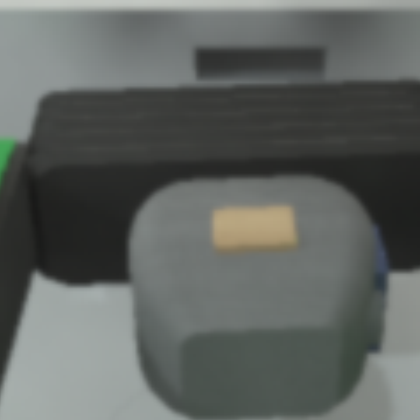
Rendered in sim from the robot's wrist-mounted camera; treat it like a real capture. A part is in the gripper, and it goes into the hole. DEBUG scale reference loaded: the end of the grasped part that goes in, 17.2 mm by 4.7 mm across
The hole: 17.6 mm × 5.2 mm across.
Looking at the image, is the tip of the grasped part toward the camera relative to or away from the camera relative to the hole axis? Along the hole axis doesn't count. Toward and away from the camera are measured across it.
away
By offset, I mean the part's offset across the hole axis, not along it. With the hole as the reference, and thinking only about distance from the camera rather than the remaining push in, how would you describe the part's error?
Further from the camera than the target
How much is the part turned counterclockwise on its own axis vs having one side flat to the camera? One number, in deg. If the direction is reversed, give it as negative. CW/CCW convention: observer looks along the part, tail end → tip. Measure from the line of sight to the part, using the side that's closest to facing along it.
-4.3
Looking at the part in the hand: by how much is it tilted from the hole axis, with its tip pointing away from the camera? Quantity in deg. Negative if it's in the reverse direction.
0.0
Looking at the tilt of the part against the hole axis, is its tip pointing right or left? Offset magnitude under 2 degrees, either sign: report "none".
left
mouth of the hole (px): (261, 64)
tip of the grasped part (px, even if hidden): (234, 100)
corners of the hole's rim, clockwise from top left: (194, 47), (328, 47), (326, 80), (195, 80)
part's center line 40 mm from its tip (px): (258, 353)
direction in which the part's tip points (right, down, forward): [-0.06, -0.47, 0.88]
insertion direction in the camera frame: [0.00, -0.47, 0.88]
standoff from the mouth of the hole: 7.4 mm
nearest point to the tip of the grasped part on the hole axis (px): (262, 94)
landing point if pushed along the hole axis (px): (234, 70)
